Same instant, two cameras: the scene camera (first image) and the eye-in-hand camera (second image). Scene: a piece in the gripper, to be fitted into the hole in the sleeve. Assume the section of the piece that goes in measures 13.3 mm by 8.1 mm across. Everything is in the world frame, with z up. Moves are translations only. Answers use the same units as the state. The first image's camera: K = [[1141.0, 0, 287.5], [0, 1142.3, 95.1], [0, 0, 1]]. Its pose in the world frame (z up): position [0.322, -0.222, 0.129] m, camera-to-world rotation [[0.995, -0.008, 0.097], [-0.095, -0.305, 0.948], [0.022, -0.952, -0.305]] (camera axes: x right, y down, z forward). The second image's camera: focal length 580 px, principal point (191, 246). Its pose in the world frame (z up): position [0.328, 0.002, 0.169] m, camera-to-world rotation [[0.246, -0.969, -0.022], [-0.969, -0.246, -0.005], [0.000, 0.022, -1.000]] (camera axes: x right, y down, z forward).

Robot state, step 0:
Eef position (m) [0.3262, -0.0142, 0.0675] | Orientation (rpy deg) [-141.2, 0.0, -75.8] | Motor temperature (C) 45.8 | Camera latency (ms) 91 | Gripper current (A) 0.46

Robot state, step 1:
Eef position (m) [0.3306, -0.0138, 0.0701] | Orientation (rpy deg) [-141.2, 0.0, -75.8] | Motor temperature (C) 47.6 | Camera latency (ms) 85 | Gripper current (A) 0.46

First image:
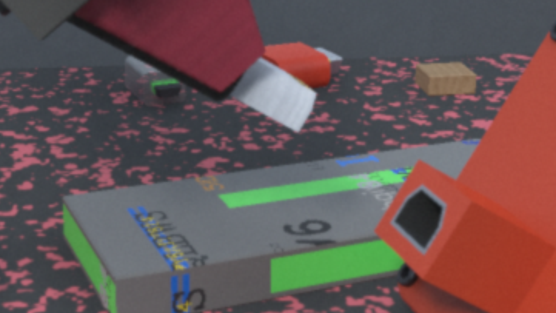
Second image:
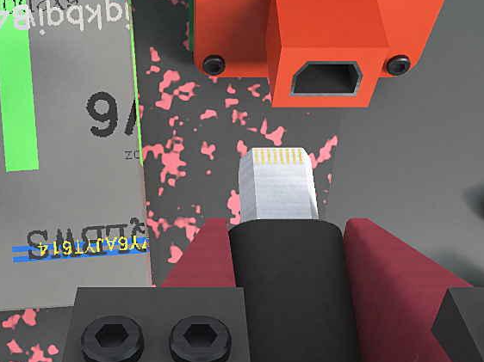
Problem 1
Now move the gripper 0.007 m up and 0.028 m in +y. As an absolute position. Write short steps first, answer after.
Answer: Now at [0.3306, -0.0138, 0.0701]
Move by [0.0000, 0.0280, 0.0070]
x: 0.3306 + 0.0000 = 0.3306
y: -0.0138 + 0.0280 = 0.0142
z: 0.0701 + 0.0070 = 0.0771
So: [0.3306, 0.0142, 0.0771]
